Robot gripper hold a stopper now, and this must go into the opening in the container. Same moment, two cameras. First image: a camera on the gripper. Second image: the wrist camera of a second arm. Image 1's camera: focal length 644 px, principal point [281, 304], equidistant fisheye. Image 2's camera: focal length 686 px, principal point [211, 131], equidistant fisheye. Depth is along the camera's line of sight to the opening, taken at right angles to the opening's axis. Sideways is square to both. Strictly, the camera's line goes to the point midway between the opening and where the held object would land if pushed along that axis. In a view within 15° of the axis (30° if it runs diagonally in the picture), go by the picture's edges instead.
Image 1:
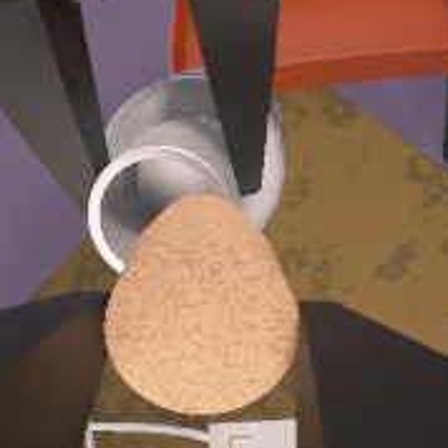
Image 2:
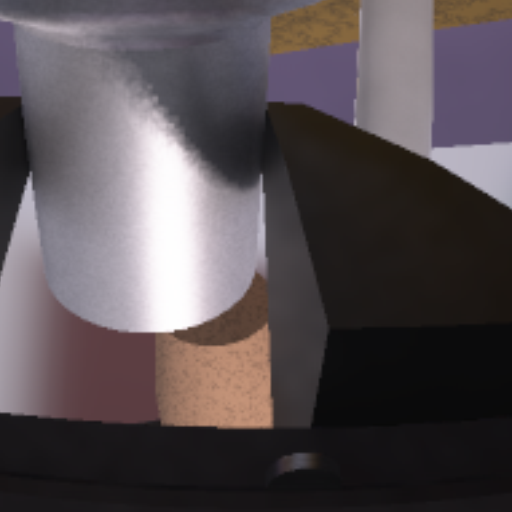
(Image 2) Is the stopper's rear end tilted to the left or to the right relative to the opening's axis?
right

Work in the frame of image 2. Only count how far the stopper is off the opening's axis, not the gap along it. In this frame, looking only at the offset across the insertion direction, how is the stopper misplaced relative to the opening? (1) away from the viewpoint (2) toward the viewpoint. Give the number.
1

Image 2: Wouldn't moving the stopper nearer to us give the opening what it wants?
Yes

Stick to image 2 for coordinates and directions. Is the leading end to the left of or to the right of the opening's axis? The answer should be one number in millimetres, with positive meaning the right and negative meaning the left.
11.7

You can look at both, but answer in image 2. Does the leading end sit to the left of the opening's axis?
no

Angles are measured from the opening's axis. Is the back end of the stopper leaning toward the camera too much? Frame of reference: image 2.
No
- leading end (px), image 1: [202, 242]
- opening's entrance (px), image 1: [158, 219]
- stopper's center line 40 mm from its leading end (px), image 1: [201, 321]
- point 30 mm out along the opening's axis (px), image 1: [132, 262]
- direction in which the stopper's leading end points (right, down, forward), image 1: [-0.11, -0.42, 0.90]
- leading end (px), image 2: [215, 302]
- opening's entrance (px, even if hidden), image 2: [150, 260]
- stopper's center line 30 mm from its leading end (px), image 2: [227, 399]
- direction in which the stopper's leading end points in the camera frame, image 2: [-0.09, -0.86, -0.50]
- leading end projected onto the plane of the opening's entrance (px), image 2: [217, 248]
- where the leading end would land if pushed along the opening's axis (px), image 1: [208, 224]
